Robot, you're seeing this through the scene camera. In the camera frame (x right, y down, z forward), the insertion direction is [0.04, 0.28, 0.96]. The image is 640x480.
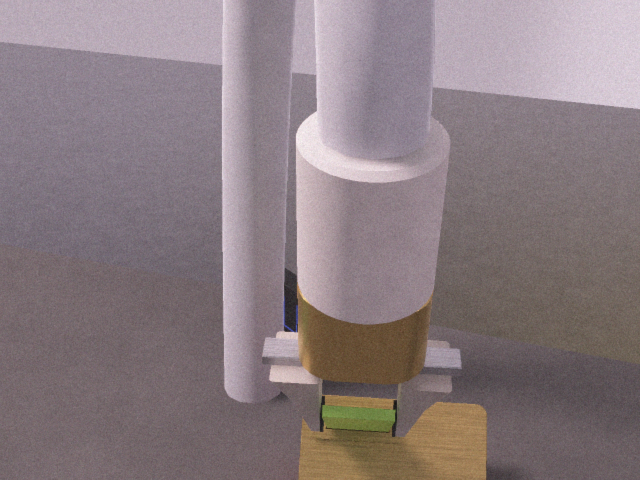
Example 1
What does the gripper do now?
It's lined up and straight, so slide it straight in.

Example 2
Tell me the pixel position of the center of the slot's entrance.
(358, 424)

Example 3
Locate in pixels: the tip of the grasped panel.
(358, 424)

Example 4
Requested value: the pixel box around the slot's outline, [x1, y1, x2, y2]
[325, 415, 390, 433]

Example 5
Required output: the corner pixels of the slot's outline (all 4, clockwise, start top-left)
(326, 415), (390, 419), (389, 433), (325, 428)

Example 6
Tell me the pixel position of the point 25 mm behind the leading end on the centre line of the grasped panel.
(358, 421)

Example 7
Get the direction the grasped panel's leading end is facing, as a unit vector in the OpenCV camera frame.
[0.04, 0.29, 0.96]

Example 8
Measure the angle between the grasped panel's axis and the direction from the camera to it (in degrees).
3.8

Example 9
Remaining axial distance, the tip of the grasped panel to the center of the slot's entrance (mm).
Hard to tell when looking along the axis: probably 0 to 49 mm. A side view would help.

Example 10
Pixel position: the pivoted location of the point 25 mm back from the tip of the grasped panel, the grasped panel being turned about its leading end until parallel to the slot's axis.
(358, 422)

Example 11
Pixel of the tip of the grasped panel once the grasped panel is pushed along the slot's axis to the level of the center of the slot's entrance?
(357, 425)
